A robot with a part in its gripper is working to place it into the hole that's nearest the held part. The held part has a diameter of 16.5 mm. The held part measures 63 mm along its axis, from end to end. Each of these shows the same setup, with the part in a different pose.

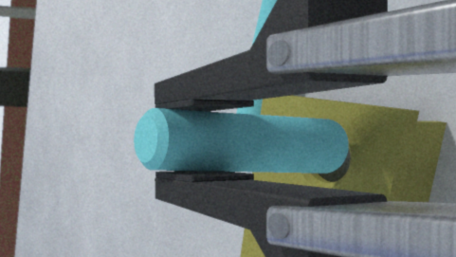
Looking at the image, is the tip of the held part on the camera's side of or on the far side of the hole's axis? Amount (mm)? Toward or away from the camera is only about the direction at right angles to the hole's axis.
8.2 mm to the camera's side

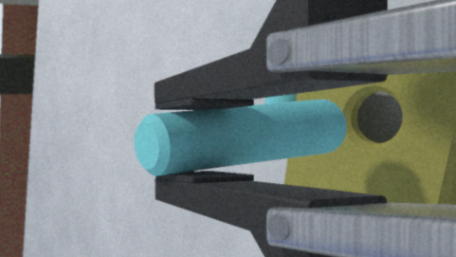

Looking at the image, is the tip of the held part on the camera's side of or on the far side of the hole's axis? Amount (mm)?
0.1 mm to the far side

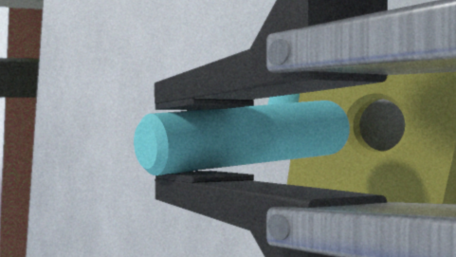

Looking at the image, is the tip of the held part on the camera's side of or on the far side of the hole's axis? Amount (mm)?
0.0 mm
